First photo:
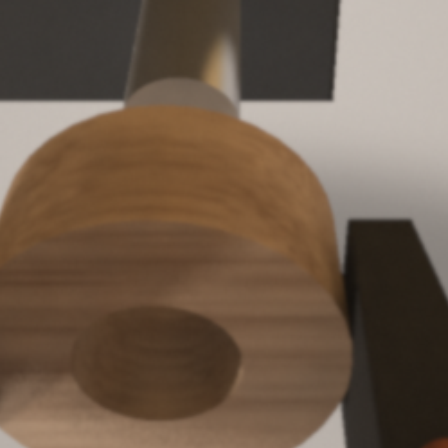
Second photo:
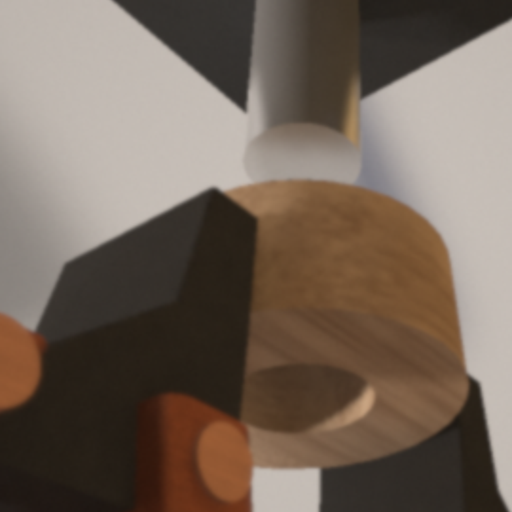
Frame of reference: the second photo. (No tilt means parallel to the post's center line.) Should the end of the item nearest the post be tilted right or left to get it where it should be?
right
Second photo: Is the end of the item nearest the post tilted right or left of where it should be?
left
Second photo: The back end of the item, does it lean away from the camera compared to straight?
No
